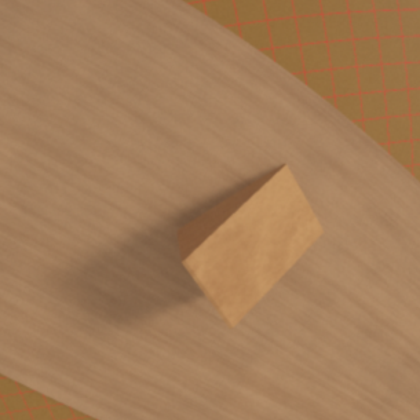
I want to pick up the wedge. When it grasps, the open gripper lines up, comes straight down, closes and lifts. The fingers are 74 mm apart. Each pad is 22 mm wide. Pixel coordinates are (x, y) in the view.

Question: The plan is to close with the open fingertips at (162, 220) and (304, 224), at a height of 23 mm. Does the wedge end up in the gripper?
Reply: No
